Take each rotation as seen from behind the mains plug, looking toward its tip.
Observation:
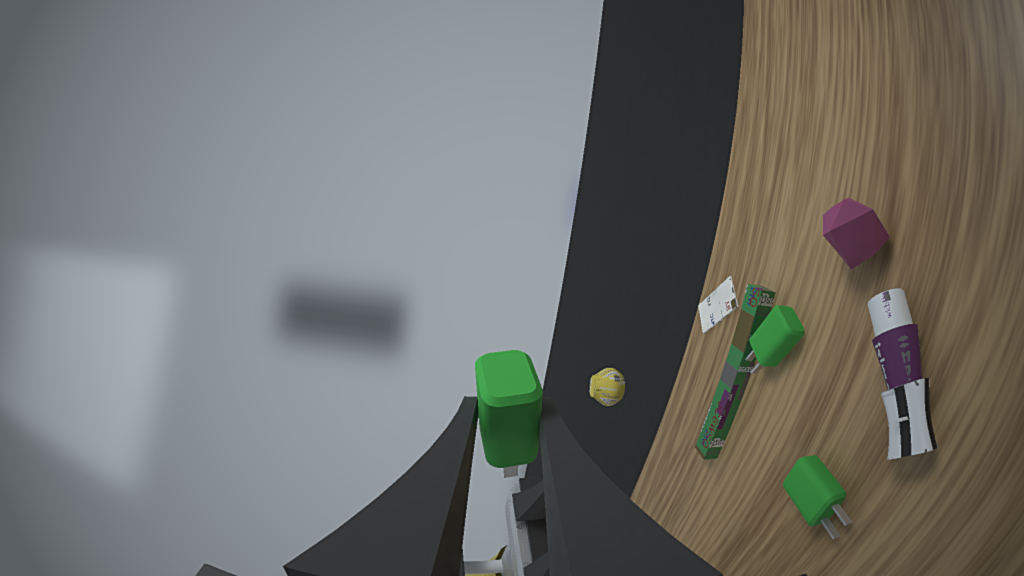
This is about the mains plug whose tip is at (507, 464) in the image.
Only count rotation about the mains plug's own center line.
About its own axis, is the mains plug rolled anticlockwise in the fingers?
Yes
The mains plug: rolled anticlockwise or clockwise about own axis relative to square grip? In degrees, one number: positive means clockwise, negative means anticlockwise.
-12
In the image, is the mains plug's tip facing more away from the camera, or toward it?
Away
